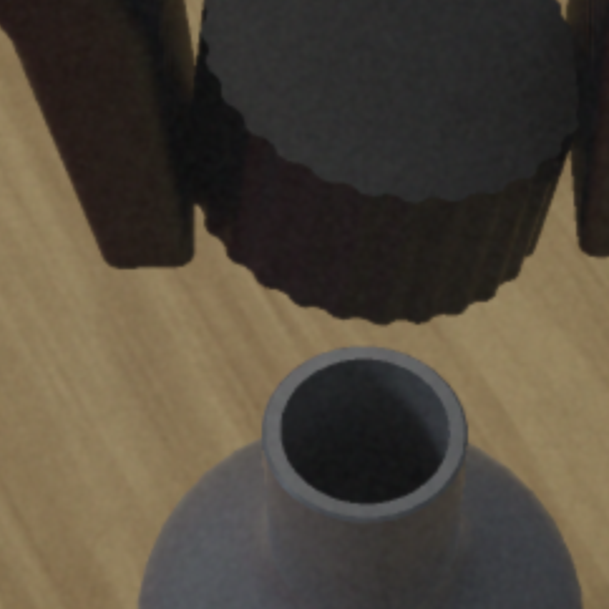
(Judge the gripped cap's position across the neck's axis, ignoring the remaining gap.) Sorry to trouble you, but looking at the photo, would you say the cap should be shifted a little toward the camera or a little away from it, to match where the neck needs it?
away

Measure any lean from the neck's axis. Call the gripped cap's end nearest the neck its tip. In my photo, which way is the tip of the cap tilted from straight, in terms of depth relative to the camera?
Toward the camera

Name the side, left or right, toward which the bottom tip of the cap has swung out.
left
